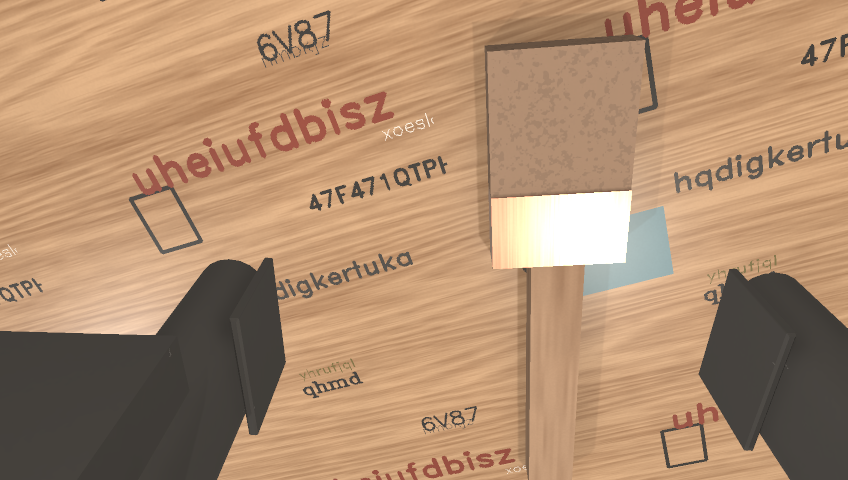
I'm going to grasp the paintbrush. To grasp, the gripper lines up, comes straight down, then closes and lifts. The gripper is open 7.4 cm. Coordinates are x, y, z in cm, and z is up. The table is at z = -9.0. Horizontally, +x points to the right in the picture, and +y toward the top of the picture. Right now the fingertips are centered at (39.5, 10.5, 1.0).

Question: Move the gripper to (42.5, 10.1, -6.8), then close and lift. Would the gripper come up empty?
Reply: Yes
